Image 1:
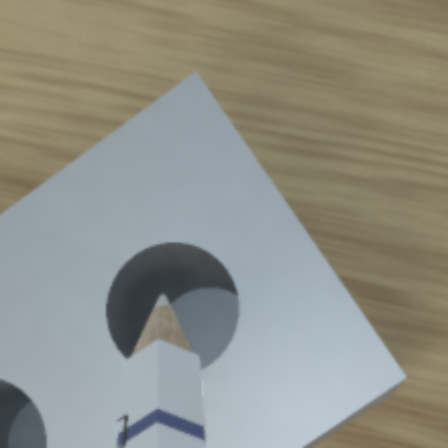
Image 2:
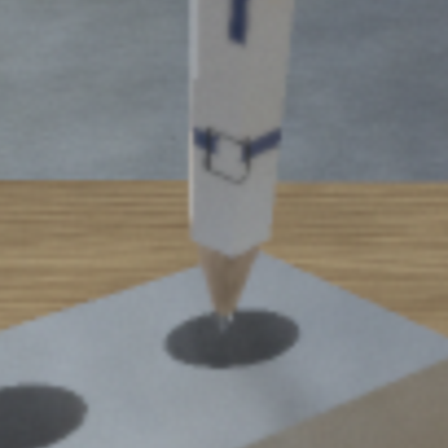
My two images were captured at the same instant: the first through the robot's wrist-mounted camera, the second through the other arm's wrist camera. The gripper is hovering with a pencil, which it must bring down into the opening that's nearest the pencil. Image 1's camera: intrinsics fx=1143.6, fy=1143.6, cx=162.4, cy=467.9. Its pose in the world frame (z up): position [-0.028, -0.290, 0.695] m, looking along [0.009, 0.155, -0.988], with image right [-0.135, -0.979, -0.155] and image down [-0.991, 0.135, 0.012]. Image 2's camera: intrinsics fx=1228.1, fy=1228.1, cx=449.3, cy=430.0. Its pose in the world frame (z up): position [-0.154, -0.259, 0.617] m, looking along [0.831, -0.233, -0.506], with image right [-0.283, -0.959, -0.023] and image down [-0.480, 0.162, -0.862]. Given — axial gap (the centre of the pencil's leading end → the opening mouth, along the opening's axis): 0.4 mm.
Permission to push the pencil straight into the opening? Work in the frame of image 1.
Not yet. Tilt the pencil's back end 8 degrees left and 31 degrees up in the image, pivoting on its leading end. Then slide it straight in.
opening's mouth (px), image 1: (172, 309)
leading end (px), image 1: (162, 298)
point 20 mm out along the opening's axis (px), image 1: (146, 287)
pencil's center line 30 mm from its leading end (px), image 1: (162, 409)
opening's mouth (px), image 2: (232, 337)
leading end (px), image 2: (223, 330)
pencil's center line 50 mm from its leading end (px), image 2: (239, 47)
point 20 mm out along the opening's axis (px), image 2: (214, 191)
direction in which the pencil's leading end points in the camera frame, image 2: [-0.19, 0.48, 0.86]
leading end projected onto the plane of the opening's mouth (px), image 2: (223, 333)
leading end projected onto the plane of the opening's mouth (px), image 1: (163, 298)

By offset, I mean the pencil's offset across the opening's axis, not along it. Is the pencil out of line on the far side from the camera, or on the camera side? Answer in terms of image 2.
On the far side from the camera, 2 mm.

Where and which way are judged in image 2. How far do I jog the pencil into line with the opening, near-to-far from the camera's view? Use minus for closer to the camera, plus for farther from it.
-2 mm
